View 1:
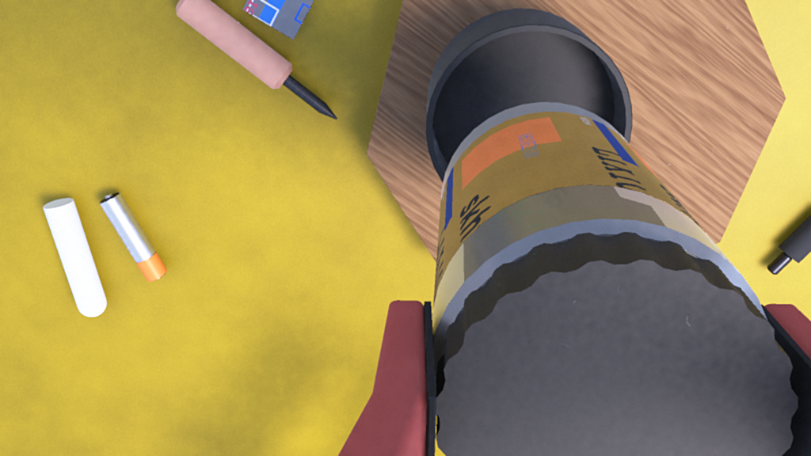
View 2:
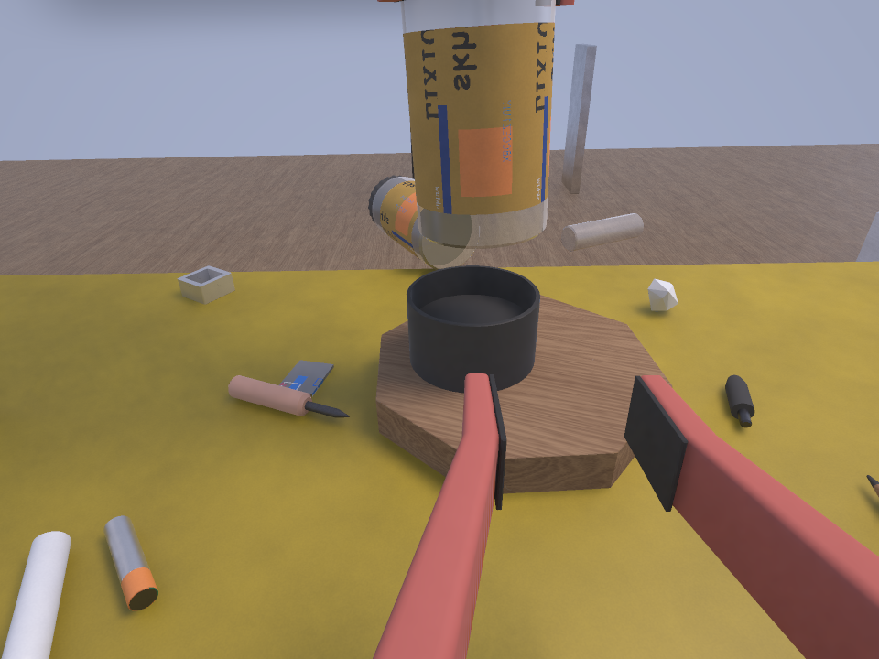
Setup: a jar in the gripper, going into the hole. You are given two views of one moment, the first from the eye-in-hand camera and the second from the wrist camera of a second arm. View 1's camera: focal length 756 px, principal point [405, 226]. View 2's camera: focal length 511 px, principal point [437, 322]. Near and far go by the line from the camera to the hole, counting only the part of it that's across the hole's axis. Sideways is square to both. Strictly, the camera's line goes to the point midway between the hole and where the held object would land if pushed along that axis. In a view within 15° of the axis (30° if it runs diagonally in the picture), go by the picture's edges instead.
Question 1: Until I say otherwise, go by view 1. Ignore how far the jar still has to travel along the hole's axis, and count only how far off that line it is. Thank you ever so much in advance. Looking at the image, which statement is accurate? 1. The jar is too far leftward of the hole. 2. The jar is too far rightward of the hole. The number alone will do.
1

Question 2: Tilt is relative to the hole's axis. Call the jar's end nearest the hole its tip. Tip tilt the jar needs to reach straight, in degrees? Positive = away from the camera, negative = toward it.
-3°

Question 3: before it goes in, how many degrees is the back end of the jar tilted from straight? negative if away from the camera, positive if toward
+3°

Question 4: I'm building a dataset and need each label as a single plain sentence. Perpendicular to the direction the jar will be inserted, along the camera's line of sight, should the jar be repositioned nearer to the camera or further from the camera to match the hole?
It should be repositioned nearer to the camera.

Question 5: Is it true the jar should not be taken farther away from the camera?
Yes
